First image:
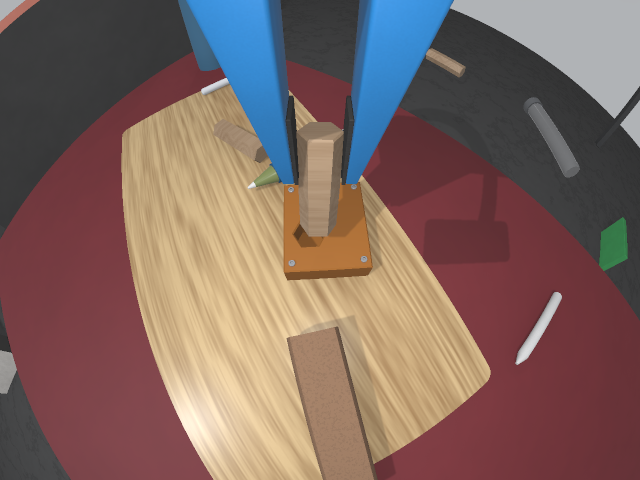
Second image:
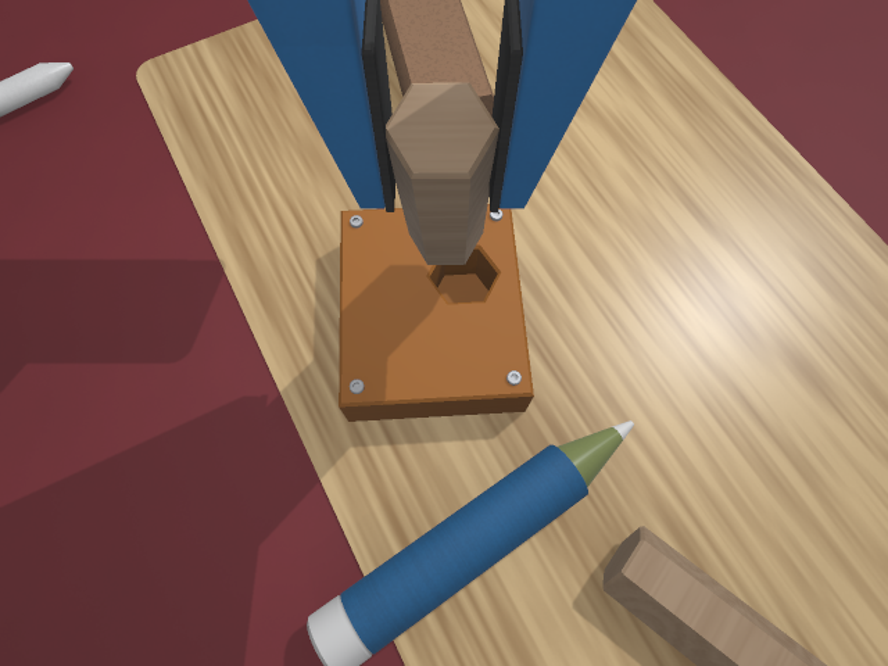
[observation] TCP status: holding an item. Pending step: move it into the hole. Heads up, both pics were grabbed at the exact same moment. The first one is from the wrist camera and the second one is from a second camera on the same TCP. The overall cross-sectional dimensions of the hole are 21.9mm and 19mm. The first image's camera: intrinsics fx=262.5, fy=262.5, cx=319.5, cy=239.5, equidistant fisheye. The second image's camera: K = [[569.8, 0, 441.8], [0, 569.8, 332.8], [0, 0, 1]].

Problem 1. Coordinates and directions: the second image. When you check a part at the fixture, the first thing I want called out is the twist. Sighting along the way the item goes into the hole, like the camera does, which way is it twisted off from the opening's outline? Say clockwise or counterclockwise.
clockwise
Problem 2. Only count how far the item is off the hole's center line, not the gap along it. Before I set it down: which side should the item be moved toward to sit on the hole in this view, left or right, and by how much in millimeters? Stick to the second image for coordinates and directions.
Right, 6.0 millimeters
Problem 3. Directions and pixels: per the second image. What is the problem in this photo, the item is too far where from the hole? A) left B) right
A
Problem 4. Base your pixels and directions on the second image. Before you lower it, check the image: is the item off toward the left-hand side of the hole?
Yes
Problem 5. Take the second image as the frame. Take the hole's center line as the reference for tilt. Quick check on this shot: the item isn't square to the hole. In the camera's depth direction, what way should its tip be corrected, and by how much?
Toward the camera, 14.1°
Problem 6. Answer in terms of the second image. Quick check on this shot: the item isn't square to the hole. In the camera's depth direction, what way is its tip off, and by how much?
Away from the camera, 14.1°
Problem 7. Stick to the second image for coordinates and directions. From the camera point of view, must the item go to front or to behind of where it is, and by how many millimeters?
To front, 3.4 mm
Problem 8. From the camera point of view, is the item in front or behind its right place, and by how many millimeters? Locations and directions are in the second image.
Behind, 3.4 mm
